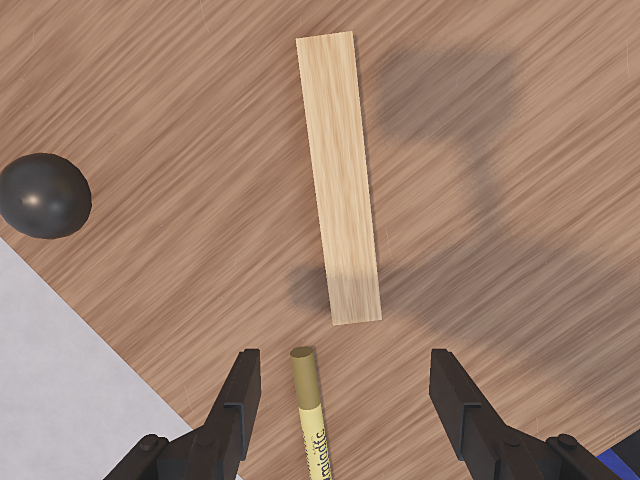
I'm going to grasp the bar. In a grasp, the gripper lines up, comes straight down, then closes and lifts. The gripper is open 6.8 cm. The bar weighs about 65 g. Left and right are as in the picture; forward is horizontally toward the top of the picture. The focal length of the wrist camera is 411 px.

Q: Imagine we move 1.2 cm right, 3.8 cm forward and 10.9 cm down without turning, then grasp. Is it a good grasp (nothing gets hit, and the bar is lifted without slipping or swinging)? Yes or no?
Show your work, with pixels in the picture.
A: Open fingertips: (301, 229) and (407, 229)
Their height above the table: 1.0 cm
Way in: clear.
The fingers overlap it by 0.9 cm from their tips.
Width at the pads: 3.5 cm
Once gripped, the pads press on it about 10° from head-on.
Weight: about 65 g
Center of mass: (341, 187), 2.7 cm horizontally from the middle of where it's gripped
The pads can hold that.
Answer: Yes

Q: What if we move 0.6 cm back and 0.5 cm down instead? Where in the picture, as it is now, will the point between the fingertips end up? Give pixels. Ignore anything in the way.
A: (344, 378)

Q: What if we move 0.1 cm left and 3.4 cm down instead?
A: (338, 334)

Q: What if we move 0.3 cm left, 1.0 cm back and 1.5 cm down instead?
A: (335, 374)

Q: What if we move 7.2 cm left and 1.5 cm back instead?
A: (169, 405)
